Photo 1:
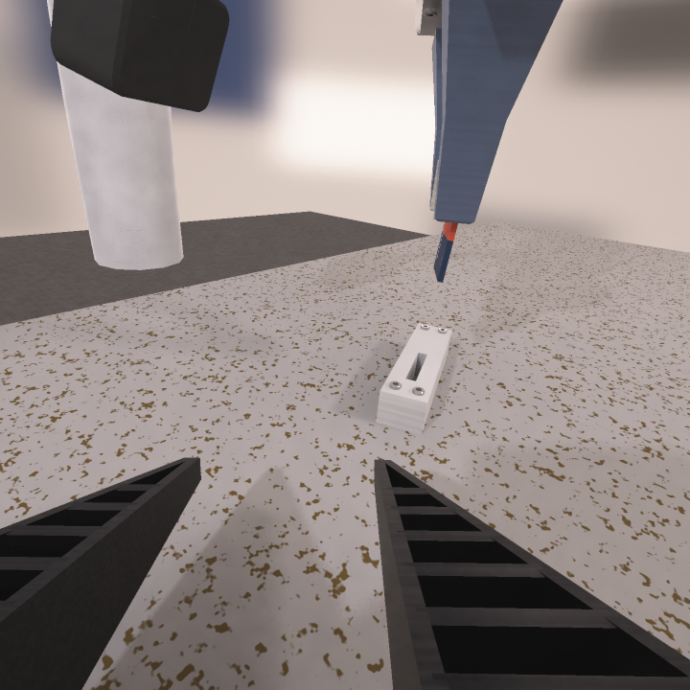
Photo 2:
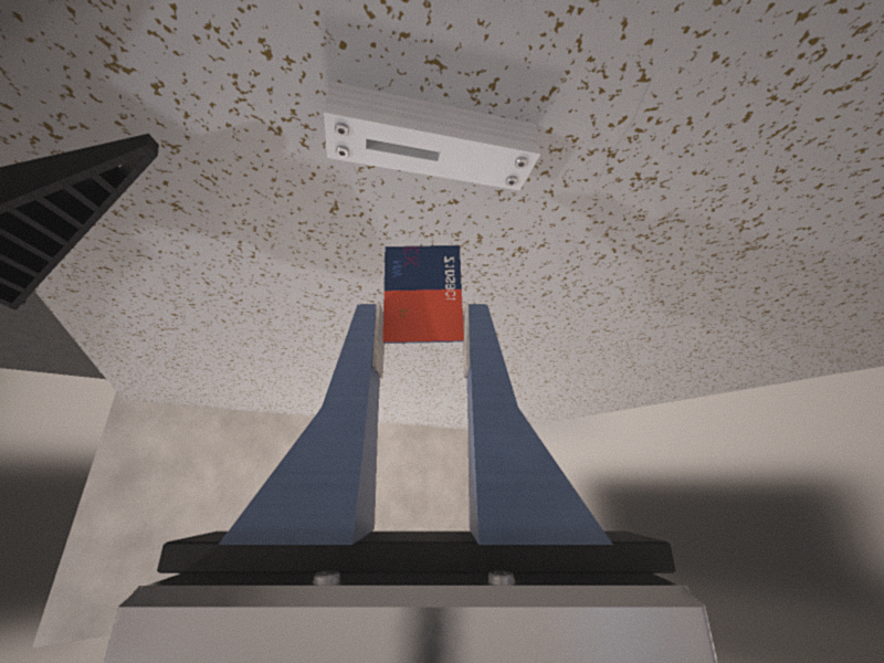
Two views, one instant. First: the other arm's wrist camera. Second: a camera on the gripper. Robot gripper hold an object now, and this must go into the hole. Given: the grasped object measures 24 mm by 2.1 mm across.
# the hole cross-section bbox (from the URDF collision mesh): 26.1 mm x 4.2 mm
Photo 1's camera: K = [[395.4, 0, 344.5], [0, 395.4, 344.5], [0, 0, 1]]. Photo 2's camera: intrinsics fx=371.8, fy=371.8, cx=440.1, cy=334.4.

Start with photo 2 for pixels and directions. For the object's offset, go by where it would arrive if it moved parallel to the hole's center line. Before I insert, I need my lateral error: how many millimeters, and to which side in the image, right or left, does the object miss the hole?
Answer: 7.7 mm, right

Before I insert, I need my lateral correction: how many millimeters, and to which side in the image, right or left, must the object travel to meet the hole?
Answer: 7.7 mm, left

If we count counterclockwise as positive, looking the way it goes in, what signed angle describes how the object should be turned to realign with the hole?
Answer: -12°

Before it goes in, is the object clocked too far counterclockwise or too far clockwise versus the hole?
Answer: counterclockwise

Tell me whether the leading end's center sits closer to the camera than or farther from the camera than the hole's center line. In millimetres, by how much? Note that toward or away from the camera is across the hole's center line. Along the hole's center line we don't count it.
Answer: 2.1 mm farther

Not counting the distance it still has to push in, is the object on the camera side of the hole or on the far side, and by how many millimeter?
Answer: On the far side, 2.1 mm.

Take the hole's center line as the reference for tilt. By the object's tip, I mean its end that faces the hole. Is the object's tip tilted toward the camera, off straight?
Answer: Yes.
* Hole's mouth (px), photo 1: (417, 365)
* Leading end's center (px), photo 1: (437, 274)
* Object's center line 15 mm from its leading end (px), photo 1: (447, 237)
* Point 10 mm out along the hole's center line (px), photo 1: (420, 345)
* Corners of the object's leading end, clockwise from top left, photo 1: (433, 267), (438, 268), (442, 282), (437, 281)
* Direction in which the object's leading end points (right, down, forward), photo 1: [-0.14, 0.89, 0.42]
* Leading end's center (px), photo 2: (422, 247)
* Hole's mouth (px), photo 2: (403, 150)
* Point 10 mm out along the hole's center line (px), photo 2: (402, 172)
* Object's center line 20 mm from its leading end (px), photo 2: (423, 304)
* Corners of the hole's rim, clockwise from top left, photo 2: (365, 138), (440, 152), (438, 161), (365, 148)
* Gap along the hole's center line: 38.8 mm
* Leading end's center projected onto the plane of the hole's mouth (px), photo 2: (424, 156)
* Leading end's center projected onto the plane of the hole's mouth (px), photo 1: (423, 358)
